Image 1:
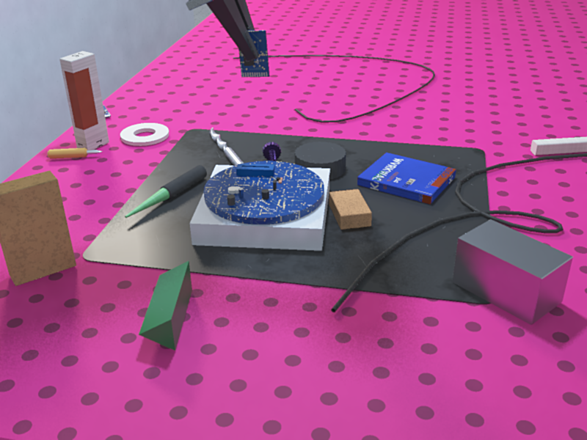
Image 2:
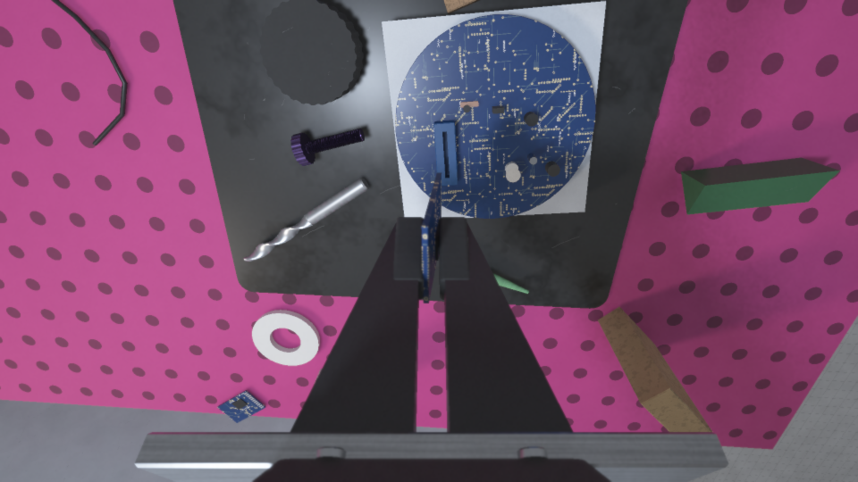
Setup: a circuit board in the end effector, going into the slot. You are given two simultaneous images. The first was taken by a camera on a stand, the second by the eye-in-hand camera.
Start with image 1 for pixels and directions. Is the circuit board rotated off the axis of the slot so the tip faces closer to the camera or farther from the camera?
closer

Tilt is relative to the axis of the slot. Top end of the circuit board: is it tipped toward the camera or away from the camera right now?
away

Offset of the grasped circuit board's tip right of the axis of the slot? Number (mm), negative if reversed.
3.8

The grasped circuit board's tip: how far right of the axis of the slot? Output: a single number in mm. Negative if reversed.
3.8

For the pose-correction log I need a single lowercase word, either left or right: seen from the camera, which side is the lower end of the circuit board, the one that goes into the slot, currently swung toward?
right

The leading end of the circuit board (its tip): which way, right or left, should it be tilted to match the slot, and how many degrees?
Left, 3°

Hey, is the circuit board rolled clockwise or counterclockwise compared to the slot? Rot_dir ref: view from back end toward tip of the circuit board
clockwise

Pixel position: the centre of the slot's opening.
(255, 166)

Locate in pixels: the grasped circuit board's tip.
(255, 77)

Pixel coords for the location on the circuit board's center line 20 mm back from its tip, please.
(253, 53)

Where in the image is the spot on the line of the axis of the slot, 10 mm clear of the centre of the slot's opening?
(254, 156)

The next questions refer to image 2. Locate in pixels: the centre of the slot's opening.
(446, 155)

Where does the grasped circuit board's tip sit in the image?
(439, 206)

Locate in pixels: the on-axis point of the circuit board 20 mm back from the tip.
(432, 234)

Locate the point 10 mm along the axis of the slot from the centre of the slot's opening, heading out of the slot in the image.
(445, 160)

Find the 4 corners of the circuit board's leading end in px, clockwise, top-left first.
(436, 172), (441, 172), (441, 236), (436, 236)

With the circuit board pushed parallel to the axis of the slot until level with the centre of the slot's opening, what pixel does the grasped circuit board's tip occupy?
(444, 148)

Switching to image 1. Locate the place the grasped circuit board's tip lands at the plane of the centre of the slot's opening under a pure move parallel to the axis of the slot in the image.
(259, 166)
